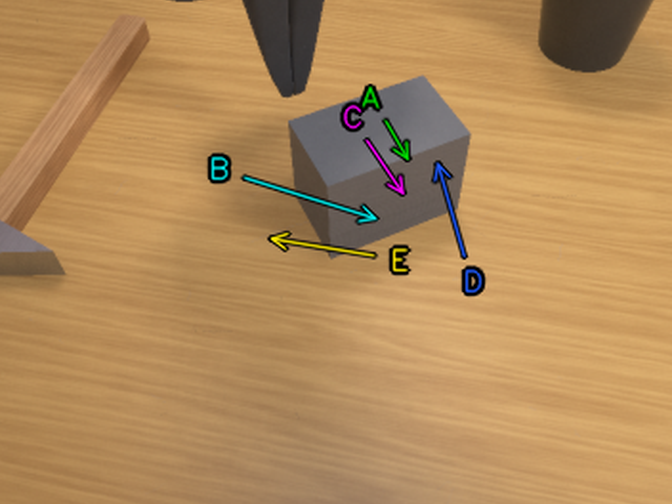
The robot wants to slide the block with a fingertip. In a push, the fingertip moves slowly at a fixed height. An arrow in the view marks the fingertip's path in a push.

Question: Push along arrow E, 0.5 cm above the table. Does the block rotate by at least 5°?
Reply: Yes.
